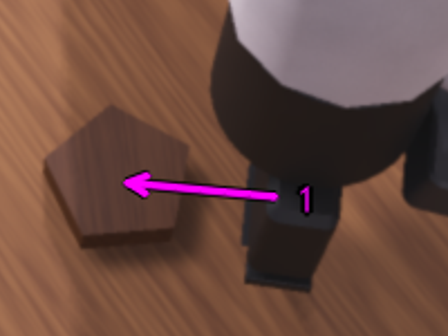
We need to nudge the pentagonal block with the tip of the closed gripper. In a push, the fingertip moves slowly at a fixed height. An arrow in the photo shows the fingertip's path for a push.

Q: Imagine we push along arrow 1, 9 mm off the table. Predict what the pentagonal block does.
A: It slides along with almost no turn.
